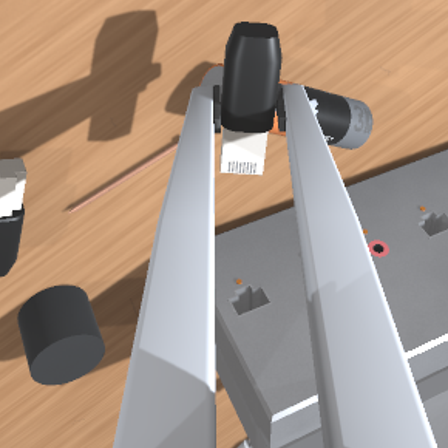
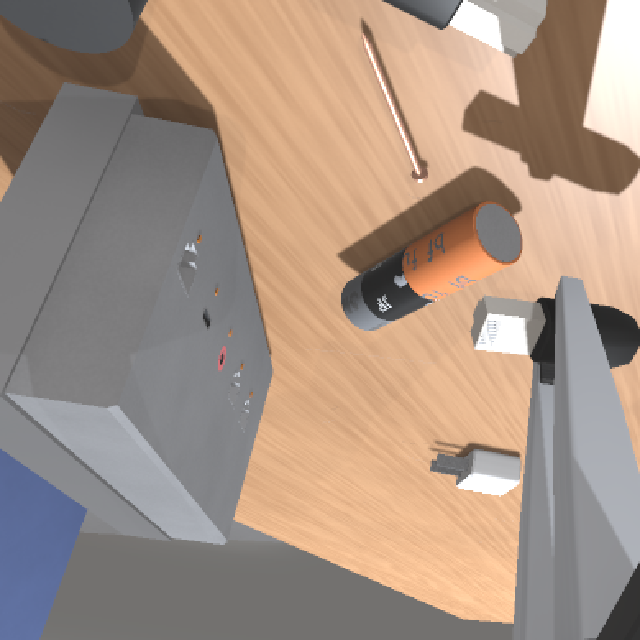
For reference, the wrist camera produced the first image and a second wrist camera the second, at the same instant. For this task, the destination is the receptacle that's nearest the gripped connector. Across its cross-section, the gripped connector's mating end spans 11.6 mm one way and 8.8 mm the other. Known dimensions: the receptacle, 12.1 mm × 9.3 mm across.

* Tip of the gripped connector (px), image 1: (240, 167)
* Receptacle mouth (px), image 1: (249, 300)
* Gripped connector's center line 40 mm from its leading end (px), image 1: (255, 34)
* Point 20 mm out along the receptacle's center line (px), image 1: (249, 264)
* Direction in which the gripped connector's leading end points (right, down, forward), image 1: [-0.07, 0.90, 0.43]
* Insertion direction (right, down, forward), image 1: [0.04, 0.79, 0.61]
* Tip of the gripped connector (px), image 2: (478, 322)
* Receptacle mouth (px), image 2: (187, 269)
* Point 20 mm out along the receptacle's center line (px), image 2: (273, 284)
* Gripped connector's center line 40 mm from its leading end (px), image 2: (624, 339)
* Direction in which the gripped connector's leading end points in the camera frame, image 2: [-0.93, -0.12, -0.35]
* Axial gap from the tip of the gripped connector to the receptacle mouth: 6.96 cm
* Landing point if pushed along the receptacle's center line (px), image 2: (179, 271)
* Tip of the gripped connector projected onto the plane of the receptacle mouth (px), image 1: (242, 312)

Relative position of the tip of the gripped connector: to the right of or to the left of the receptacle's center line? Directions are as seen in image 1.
Left

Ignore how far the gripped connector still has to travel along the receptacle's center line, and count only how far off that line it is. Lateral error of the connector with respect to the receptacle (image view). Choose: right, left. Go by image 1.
Left

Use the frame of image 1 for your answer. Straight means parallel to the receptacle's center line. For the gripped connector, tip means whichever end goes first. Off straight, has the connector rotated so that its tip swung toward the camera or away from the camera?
Toward the camera

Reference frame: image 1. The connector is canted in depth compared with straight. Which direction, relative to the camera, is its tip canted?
Toward the camera

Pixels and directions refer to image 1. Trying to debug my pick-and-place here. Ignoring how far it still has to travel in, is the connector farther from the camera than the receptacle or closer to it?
Closer

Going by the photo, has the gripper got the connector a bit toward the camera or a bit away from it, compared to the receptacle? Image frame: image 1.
A bit toward the camera, 4.7 mm.

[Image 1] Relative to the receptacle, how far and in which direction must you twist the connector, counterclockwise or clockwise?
Twist it 24° counterclockwise.

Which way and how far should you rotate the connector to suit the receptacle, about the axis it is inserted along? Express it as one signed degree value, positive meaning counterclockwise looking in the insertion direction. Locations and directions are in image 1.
+24°

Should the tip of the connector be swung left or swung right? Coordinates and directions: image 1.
It should be swung right.

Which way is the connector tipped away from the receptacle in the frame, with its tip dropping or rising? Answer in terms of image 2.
dropping

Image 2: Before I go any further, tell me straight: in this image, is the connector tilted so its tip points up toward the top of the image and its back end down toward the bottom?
No

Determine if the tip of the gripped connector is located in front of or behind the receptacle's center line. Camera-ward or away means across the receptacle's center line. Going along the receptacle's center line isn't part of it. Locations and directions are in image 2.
In front

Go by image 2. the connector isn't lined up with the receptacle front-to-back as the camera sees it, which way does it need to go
back, away from the camera
